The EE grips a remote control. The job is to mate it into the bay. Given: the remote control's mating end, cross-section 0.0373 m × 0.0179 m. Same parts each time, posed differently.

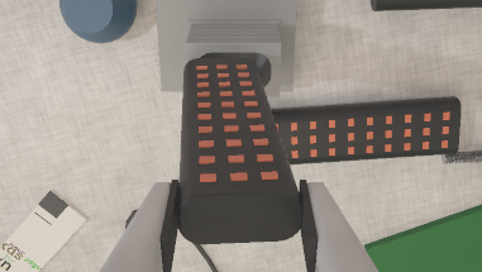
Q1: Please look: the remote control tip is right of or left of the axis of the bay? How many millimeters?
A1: Left, 6.7 mm
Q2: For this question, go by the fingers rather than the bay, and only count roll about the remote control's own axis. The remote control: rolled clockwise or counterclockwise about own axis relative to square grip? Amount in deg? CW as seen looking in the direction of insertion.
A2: 0 deg
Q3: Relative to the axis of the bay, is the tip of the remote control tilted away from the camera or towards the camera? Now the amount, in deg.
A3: 0 deg
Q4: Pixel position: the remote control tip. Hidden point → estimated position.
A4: (220, 74)

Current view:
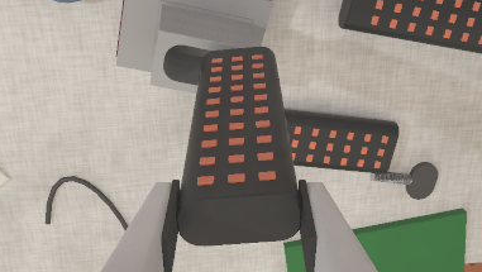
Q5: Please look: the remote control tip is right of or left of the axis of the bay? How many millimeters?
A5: Right, 18.9 mm
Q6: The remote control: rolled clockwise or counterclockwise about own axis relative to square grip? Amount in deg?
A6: Counterclockwise, 5 deg
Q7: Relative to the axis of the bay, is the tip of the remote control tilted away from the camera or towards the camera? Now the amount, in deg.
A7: Away, 4 deg
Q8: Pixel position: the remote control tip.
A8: (239, 65)

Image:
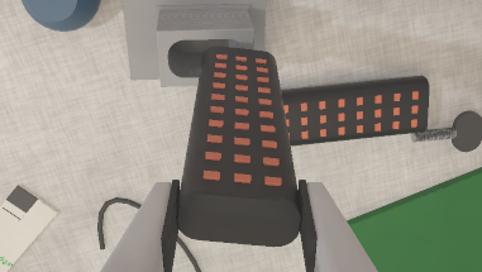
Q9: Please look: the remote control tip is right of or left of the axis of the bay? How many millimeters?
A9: Right, 15.9 mm
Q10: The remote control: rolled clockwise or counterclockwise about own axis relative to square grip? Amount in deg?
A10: Clockwise, 6 deg
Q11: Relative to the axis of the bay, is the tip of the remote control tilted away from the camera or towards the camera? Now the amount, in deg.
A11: Away, 1 deg
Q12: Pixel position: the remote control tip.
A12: (239, 65)

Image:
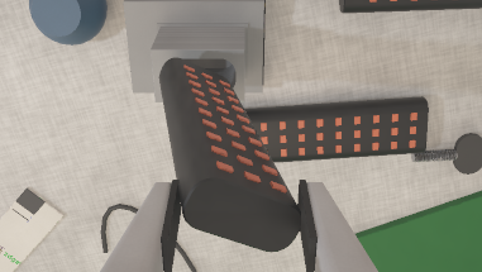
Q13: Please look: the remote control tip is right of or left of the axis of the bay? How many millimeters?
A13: Left, 1.2 mm
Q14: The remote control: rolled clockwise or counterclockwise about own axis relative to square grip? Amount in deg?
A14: Clockwise, 26 deg
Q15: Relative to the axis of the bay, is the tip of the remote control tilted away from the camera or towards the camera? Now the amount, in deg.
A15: Away, 6 deg
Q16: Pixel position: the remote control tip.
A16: (195, 83)

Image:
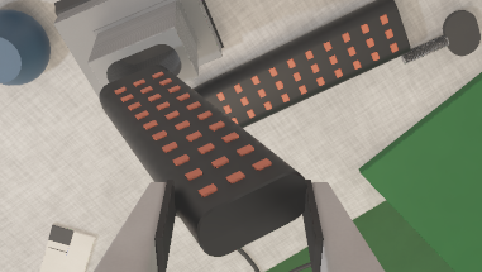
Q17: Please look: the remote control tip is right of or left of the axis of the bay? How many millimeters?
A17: Left, 2.3 mm
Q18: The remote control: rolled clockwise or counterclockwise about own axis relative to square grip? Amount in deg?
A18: Counterclockwise, 16 deg
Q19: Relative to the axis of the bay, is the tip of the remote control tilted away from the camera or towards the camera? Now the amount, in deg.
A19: Away, 13 deg
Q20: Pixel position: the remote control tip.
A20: (136, 90)

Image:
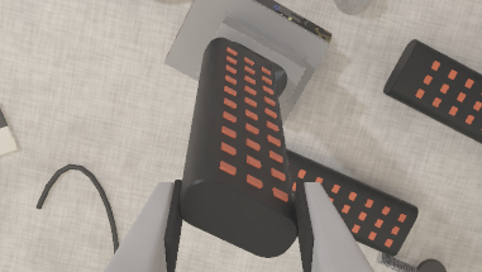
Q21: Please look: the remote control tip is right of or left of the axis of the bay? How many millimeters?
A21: Left, 5.6 mm
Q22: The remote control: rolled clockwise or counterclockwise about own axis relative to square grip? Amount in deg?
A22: Clockwise, 30 deg
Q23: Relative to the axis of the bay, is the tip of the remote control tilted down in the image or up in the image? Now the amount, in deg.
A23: Up, 11 deg
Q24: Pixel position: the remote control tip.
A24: (239, 65)
